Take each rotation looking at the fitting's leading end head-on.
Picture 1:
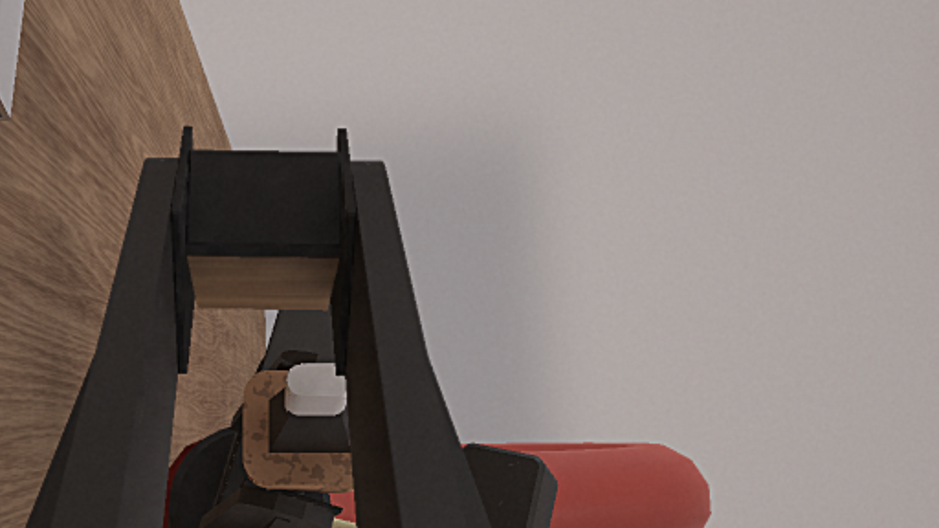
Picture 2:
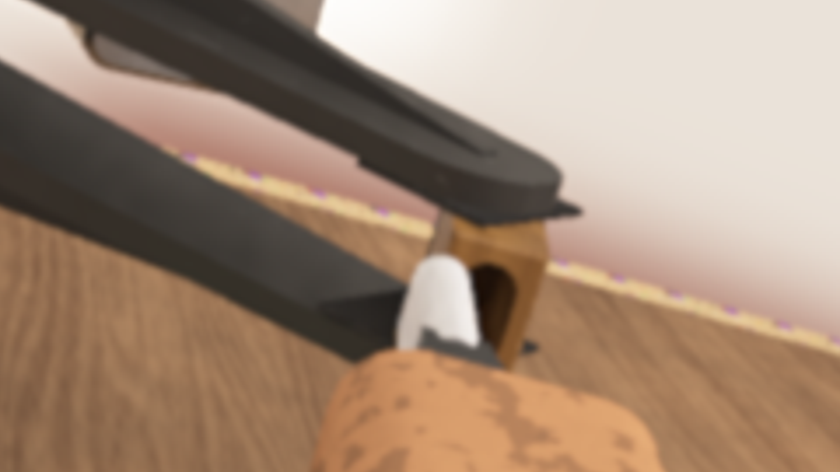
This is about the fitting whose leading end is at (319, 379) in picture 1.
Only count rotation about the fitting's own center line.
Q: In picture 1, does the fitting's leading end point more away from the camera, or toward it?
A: toward
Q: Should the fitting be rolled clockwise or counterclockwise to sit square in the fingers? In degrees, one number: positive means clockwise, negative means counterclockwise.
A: 16.2
